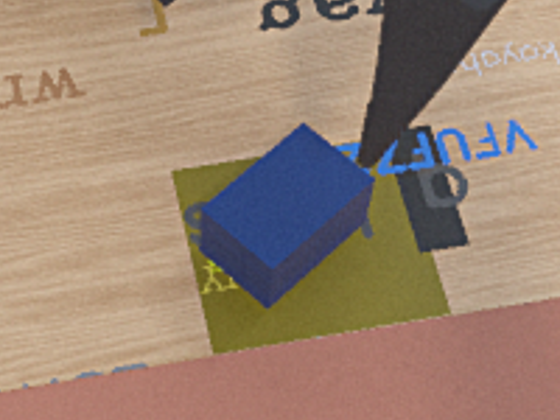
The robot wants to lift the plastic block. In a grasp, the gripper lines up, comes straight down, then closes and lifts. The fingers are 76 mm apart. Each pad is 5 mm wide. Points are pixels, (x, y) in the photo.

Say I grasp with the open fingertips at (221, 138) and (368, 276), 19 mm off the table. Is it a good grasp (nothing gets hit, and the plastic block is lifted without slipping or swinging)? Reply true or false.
true
